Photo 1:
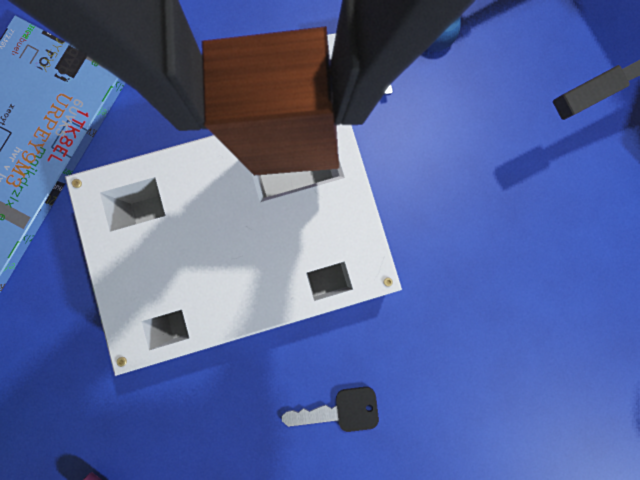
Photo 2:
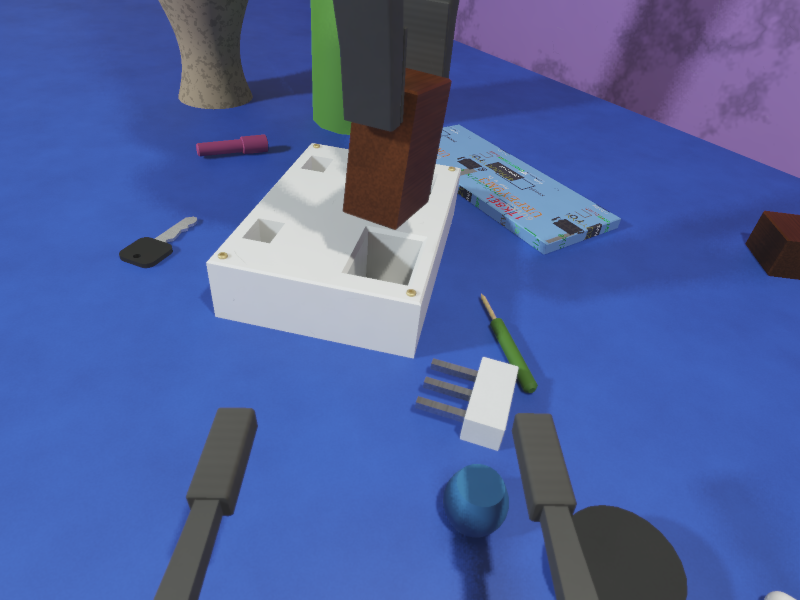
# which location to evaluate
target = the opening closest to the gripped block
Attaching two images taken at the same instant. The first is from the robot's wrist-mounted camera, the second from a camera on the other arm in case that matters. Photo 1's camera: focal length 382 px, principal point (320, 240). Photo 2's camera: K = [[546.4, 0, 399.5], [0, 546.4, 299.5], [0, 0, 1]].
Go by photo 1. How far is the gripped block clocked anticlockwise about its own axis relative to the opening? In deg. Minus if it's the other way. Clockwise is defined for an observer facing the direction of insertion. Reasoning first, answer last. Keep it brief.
Across its lower end, its midline runs from (255, 147) to (335, 139)
Matched to the opening, that would run from (256, 155) to (334, 131)
So it's rolled about 13° clockwise
Answer: -13

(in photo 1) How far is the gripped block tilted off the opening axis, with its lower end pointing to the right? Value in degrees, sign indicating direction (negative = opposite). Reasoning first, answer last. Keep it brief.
Lower end at (295, 143)
50 mm back along its center line: (269, 85)
If it were straight, that would be at (287, 88)
The difference has a component of 17.3 px to the left
At about 3.37 px/mm, that's 17.3 / 3.37 = 5.1 mm
Its tail end leans asin(5.1 / 50) = 6° that way, so its lower end points to the right
Answer: 6

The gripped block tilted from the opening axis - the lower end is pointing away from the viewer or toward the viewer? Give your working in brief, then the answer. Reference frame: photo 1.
Lower end at (295, 143)
50 mm back along its center line: (269, 85)
If it were straight, that would be at (287, 88)
The difference has a component of 5.7 px away from the viewer
At about 3.25 px/mm, that's 5.7 / 3.25 = 1.8 mm
Its tail end leans asin(1.8 / 50) = 2° that way, so its lower end points toward the viewer
Answer: Toward

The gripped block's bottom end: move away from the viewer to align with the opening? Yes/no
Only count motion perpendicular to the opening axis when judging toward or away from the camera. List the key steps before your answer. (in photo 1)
Photo 1: lower end at (295, 143), opening at (293, 158)
Photo 2: lower end at (387, 208), opening at (387, 253)
Let g be the gap along the axis, d the offset away from photo 1's camera, and s the offset to the right in photo 1
s ≈ 1.8 mm
In photo 1 it looks 6.2 mm out along the axis: 0.29 g + 0.96 d - 0.02 s = 6.2
In photo 2 it looks 20.4 mm out along the axis: 0.83 g - 0.17 d - 0.53 s = 20.4
Solving: g = 25.5 mm, d = -1.2 mm
Answer: Yes
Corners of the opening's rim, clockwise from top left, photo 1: (246, 142), (323, 120), (340, 175), (262, 197)
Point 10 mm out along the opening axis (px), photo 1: (292, 152)
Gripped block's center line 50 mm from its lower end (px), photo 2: (404, 94)
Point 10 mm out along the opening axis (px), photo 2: (388, 236)
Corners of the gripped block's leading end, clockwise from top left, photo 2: (345, 213), (380, 189), (425, 203), (394, 230)
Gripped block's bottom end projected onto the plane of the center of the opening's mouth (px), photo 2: (383, 255)
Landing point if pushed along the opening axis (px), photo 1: (297, 160)
